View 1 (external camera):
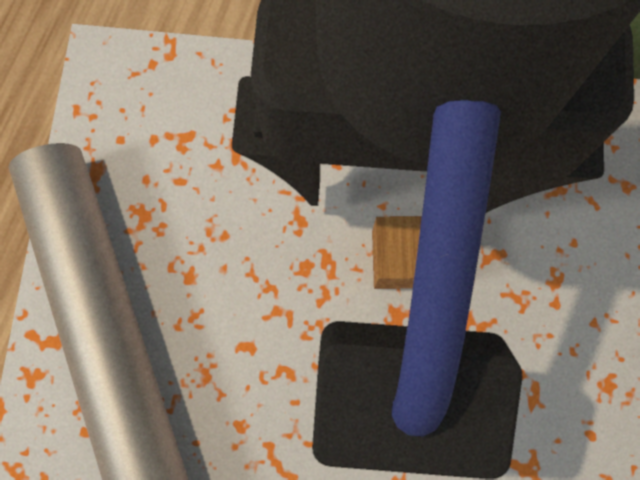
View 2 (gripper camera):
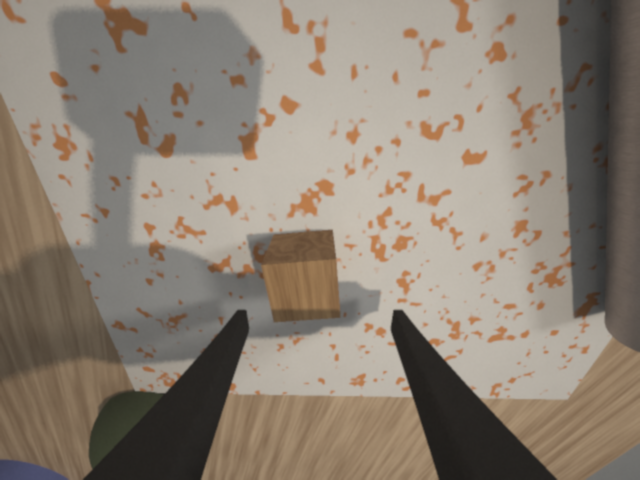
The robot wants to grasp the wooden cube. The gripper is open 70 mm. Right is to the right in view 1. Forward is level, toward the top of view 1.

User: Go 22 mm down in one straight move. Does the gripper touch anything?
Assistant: Yes.
